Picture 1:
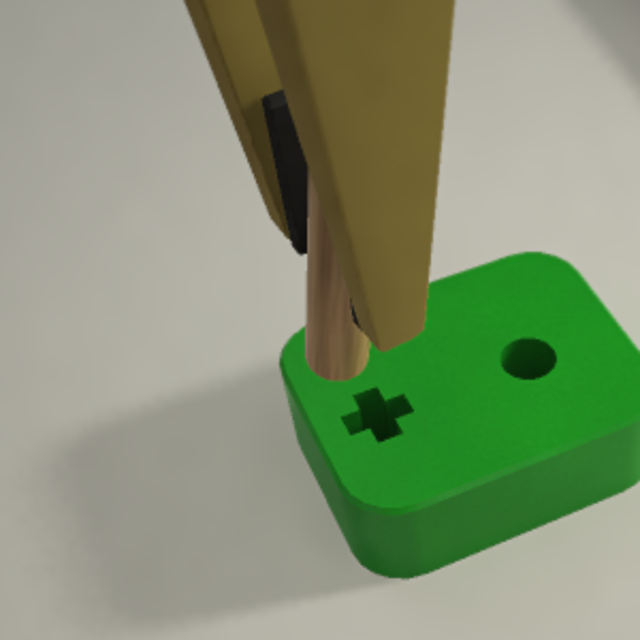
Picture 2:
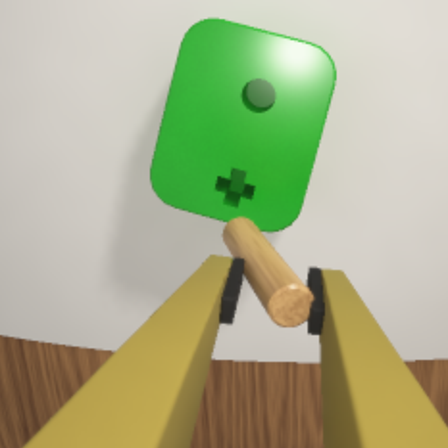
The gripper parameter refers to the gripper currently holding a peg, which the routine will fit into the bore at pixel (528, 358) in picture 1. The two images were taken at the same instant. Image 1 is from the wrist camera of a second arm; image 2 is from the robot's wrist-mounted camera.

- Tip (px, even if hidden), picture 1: x=336, y=355
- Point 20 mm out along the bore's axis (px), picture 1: x=528, y=267
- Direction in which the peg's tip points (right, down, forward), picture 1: [-0.19, 0.41, 0.89]
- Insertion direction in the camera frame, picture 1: [-0.01, 0.63, 0.78]
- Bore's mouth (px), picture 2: x=258, y=95
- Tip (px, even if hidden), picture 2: x=239, y=233
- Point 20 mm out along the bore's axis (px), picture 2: x=253, y=101
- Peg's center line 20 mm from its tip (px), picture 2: x=259, y=262
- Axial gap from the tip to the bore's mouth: 20.7 mm
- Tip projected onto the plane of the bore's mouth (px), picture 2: x=246, y=211
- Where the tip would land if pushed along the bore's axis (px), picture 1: x=354, y=448
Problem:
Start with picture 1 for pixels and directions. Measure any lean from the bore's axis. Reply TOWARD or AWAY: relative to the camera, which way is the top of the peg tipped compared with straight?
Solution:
TOWARD
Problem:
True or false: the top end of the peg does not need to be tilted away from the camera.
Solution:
False
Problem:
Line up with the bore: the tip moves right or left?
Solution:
Right
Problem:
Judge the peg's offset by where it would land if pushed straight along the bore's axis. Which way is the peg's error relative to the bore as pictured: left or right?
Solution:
Left
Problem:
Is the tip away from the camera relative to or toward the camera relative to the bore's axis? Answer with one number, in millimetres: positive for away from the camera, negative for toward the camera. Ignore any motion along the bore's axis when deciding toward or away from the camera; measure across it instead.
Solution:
-15.5
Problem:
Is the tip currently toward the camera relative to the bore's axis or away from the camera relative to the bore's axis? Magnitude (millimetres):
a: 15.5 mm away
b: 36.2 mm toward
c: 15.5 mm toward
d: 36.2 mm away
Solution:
c
